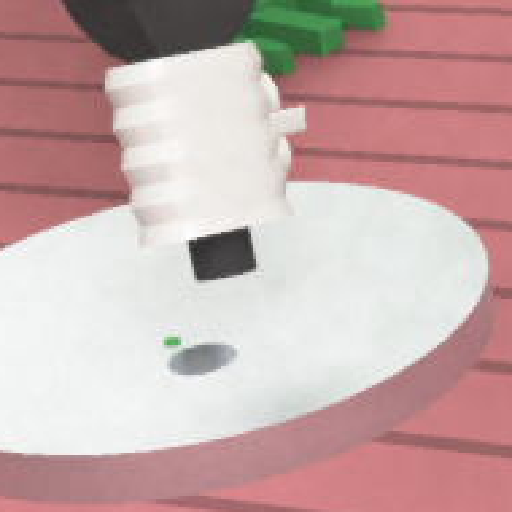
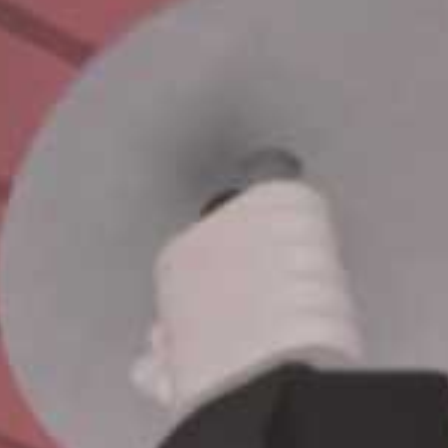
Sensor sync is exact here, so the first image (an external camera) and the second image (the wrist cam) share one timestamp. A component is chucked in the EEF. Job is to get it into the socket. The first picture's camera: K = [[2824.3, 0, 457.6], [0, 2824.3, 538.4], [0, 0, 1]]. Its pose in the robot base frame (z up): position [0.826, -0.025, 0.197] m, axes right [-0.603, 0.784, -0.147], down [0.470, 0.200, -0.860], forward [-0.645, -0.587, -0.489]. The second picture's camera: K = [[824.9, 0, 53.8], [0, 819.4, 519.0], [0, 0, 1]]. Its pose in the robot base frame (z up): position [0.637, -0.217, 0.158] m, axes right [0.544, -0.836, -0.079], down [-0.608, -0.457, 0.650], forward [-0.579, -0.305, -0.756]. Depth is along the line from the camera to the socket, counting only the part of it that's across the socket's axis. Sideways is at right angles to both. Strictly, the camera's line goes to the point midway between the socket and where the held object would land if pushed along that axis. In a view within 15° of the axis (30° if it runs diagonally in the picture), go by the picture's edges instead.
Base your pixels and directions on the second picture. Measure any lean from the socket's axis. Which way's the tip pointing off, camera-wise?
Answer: Toward the camera.
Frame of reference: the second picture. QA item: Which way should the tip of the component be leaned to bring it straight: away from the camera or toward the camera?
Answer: The tip should be leaned 20° away from the camera.
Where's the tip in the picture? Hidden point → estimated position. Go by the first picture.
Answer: (226, 275)
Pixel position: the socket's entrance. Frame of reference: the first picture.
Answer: (202, 359)
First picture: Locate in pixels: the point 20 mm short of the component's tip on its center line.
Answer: (190, 106)
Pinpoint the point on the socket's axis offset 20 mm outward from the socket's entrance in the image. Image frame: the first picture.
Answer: (169, 204)
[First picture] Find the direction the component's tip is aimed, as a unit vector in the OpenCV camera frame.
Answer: [0.20, 0.97, 0.16]
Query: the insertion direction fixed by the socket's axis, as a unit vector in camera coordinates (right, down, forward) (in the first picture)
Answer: [0.15, 0.86, 0.49]
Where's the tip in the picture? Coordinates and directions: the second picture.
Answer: (232, 216)
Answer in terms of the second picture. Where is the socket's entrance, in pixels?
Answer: (267, 184)
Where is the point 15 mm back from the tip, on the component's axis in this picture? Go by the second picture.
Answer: (250, 317)
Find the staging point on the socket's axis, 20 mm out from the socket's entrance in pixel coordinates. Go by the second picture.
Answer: (290, 251)
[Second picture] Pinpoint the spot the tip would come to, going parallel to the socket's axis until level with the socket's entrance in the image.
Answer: (225, 184)
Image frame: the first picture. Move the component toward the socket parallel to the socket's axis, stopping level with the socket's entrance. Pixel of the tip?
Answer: (243, 354)
